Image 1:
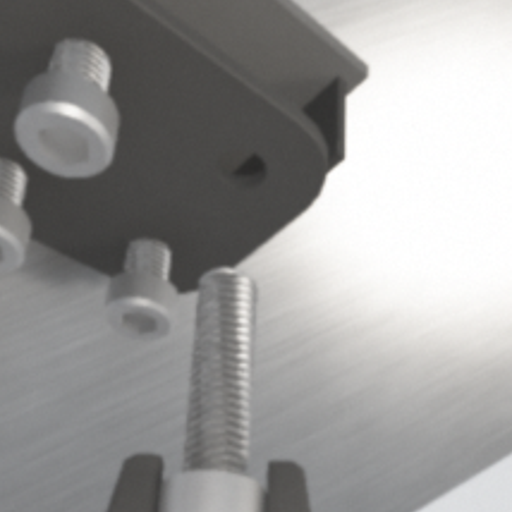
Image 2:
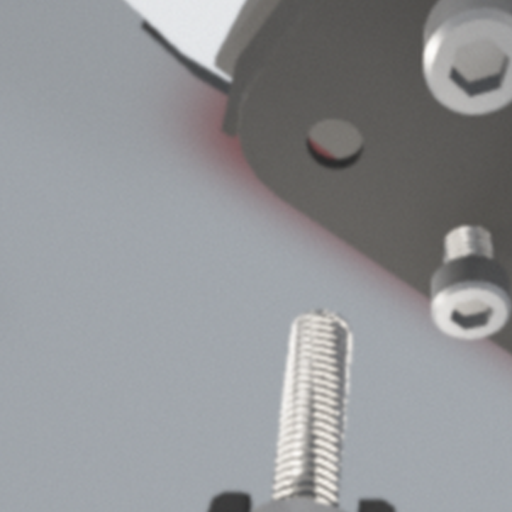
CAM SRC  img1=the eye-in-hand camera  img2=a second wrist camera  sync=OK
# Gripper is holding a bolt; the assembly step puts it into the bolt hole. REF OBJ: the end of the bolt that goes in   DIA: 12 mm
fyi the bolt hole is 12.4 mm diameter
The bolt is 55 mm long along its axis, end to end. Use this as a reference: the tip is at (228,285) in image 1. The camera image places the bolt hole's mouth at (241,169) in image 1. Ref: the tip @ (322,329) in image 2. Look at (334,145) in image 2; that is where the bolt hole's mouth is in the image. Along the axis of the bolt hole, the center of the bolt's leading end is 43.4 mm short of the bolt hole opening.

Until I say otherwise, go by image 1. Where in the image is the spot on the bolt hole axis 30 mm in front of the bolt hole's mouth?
(232,268)
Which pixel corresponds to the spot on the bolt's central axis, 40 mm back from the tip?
(215,465)
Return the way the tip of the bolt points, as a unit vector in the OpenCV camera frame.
[0.01, -0.89, 0.45]
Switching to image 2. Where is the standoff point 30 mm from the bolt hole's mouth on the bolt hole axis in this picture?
(326,239)
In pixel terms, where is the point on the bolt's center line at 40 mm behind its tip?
(305,500)
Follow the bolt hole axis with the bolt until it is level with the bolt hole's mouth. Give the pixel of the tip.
(334,188)
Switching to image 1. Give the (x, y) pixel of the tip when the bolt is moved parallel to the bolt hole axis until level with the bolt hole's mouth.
(241,131)
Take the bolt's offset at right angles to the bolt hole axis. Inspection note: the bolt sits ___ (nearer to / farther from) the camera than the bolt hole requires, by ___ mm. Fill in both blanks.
Nearer to, 11.2 mm
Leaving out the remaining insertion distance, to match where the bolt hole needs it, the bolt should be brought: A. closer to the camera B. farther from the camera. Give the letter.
B
